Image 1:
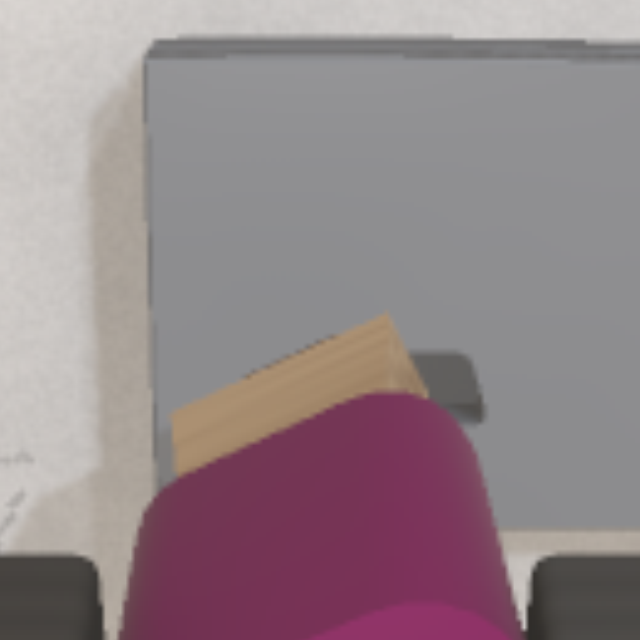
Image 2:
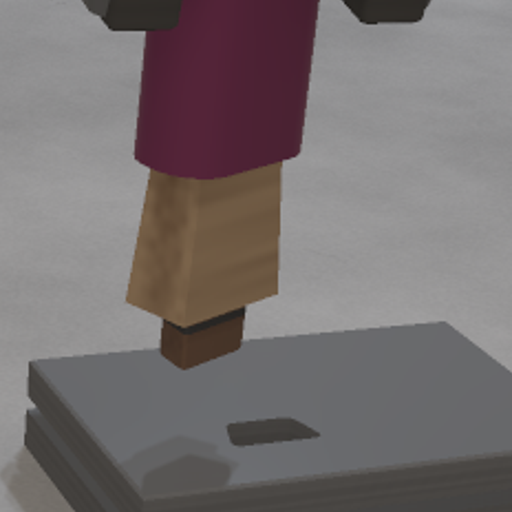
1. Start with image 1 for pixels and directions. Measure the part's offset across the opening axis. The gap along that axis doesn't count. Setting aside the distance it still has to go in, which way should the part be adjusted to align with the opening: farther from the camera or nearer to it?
Farther

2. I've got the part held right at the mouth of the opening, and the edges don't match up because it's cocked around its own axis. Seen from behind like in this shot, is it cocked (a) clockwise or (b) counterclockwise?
b

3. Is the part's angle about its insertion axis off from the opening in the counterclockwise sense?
Yes.

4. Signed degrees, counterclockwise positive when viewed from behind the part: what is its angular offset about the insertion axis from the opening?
+26

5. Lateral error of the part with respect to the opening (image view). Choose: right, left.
Left

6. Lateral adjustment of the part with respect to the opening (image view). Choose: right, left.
Right

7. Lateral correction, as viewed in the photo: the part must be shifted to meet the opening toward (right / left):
Right
